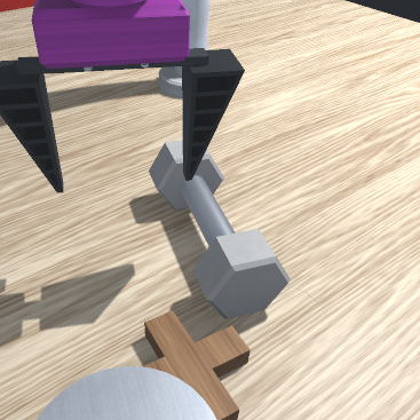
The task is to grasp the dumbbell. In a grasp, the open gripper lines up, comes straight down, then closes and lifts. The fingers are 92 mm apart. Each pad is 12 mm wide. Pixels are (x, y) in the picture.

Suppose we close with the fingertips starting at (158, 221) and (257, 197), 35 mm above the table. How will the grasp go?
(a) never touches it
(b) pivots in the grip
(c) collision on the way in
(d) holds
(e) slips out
e
